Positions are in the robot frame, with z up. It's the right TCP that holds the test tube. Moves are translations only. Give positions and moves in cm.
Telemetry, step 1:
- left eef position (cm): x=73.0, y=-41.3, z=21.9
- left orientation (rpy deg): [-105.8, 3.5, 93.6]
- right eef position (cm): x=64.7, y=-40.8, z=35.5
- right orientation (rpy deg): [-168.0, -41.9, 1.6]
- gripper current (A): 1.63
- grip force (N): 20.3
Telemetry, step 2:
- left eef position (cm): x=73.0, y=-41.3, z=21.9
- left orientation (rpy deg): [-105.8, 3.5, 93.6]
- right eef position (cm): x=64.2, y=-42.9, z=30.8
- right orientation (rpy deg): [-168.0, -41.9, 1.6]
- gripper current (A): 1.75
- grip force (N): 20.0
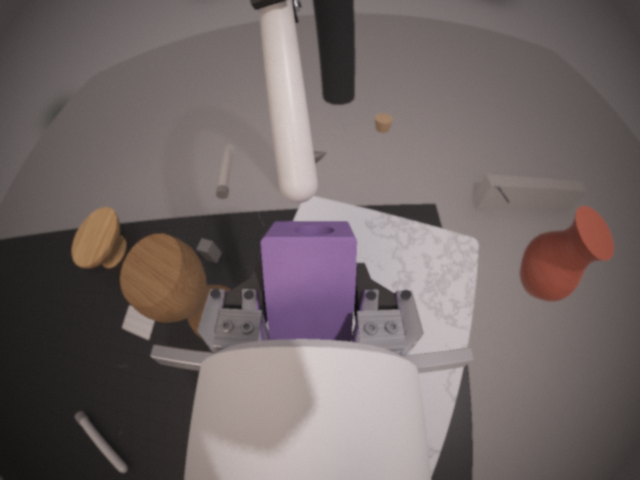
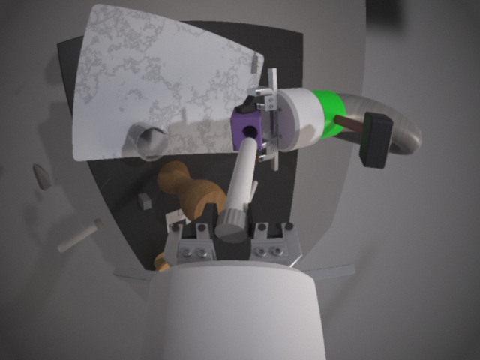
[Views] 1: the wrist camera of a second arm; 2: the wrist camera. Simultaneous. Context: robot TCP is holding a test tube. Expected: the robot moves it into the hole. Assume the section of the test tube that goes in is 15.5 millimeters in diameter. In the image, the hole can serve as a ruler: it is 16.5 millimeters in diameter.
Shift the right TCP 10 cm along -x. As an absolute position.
x=54.2, y=-42.9, z=30.8
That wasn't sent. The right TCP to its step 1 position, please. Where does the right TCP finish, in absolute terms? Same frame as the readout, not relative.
x=64.7, y=-40.8, z=35.5
